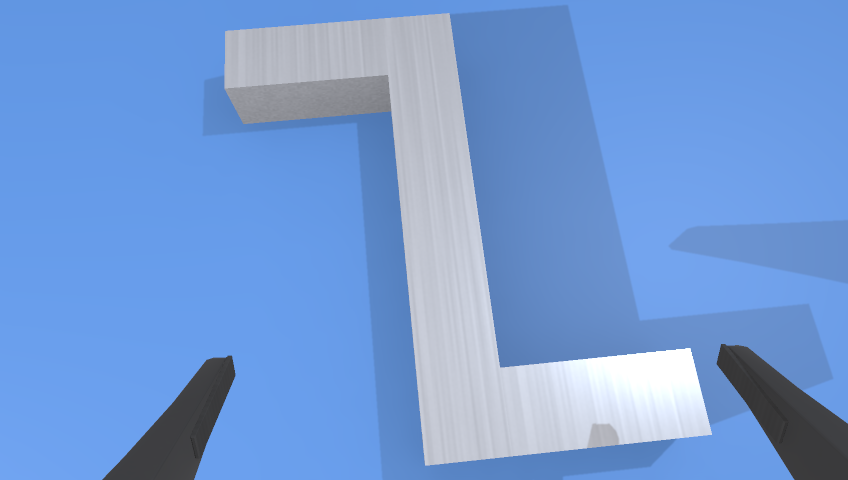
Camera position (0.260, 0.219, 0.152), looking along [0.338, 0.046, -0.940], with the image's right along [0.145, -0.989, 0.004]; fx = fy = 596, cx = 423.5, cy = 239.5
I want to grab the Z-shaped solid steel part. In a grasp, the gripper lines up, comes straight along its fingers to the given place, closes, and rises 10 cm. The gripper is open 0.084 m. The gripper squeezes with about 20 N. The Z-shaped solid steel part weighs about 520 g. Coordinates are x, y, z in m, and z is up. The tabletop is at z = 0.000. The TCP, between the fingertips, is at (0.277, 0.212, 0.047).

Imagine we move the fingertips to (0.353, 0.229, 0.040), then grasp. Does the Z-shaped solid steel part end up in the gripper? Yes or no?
No

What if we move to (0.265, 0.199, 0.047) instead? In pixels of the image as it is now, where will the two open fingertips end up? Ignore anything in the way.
(289, 452) and (796, 439)

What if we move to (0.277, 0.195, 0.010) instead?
(353, 399) and (715, 390)
